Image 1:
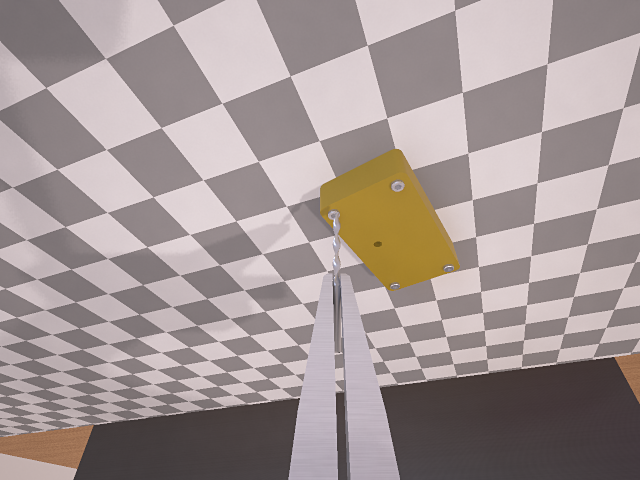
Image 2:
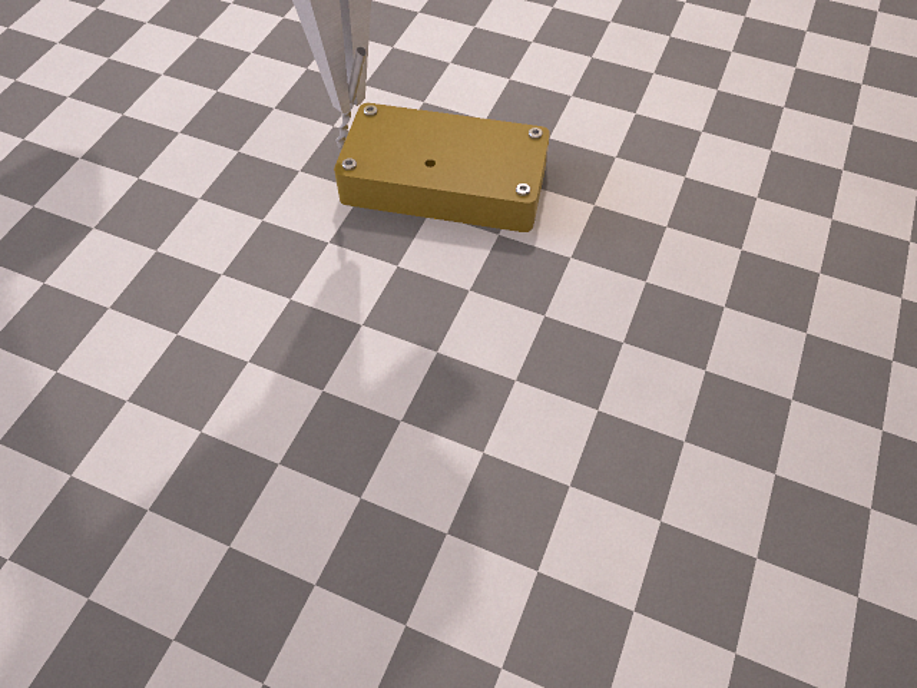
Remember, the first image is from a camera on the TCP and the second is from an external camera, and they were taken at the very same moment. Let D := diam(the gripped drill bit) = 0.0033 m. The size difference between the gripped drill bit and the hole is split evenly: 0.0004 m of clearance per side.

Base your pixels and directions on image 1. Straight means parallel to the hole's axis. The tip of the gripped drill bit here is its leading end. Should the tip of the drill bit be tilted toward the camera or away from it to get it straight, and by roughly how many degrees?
Away from the camera, 22.0°
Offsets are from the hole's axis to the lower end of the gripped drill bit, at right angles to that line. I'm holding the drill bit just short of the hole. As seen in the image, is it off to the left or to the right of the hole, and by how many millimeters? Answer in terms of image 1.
To the left, 17.4 mm
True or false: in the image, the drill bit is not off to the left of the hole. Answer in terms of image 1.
False
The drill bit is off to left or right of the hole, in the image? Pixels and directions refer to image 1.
Left
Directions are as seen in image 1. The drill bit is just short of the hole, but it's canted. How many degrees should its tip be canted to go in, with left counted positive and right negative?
+3.9°
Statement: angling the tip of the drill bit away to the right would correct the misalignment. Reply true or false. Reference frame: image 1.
false
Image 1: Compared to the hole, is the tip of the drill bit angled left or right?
Right.
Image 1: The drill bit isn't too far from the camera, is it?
No, it isn't.
